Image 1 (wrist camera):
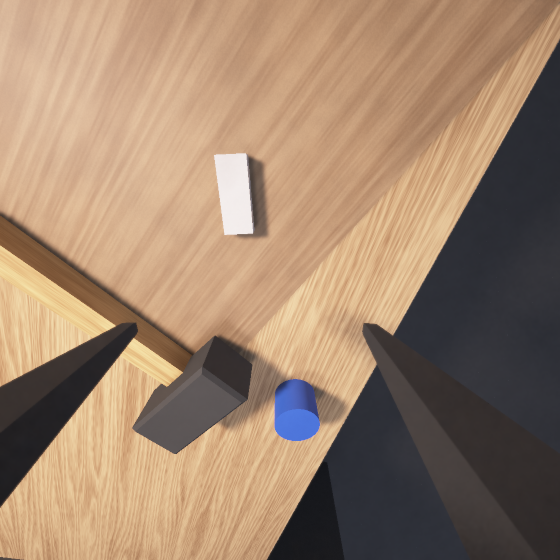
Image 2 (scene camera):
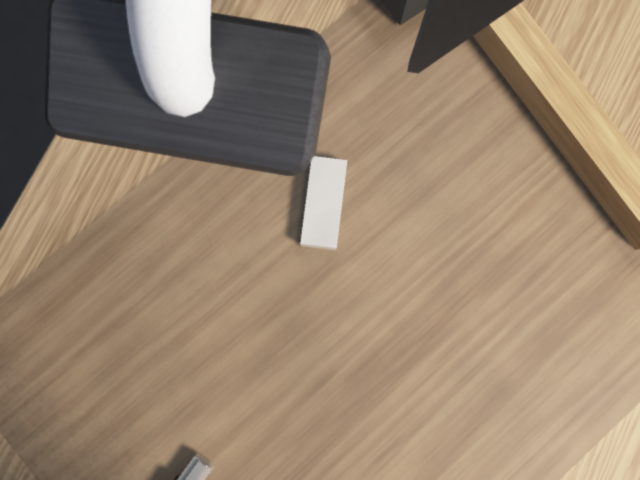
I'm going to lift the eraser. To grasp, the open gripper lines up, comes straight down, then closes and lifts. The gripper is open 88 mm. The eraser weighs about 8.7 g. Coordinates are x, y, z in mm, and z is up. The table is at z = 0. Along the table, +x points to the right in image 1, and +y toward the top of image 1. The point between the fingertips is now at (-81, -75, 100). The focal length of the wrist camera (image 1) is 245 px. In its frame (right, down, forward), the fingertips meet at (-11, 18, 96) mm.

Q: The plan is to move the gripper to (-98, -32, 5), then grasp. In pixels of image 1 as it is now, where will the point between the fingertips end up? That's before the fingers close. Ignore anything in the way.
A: (236, 198)

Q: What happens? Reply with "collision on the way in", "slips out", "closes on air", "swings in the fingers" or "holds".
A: holds
